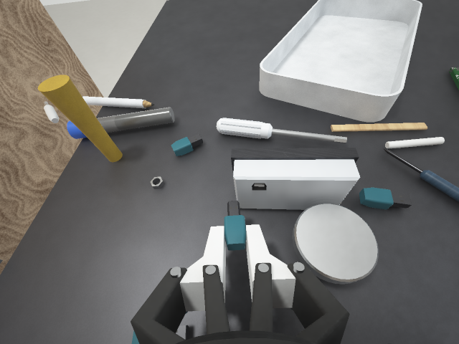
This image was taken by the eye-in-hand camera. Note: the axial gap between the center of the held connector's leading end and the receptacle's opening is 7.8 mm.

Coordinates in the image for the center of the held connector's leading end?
(233, 203)

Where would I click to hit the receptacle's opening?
(259, 186)

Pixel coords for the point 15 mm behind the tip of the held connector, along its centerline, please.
(234, 224)

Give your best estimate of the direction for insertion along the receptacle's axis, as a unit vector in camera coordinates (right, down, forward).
[0.07, -0.81, 0.58]

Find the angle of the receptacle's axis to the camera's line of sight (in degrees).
58

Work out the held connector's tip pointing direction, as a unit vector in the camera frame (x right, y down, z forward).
[-0.04, -0.71, 0.70]

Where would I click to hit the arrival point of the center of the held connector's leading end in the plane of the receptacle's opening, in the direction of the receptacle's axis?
(233, 193)

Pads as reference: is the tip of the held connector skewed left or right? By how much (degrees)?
1° left

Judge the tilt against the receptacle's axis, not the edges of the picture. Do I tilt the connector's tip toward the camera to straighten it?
Yes.

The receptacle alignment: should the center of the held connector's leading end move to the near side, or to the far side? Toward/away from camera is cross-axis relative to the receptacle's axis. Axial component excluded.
near side

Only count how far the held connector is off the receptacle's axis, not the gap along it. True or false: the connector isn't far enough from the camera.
False

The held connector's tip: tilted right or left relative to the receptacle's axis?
left

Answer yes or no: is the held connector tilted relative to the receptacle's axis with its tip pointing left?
yes

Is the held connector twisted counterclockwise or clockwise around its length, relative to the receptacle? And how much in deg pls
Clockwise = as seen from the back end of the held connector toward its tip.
Hard to tell from this view: somewhere between 28° clockwise and 7° counterclockwise. A closer look or another angle would help.

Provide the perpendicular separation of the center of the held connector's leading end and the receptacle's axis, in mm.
19.1

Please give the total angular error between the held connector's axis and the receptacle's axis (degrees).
11
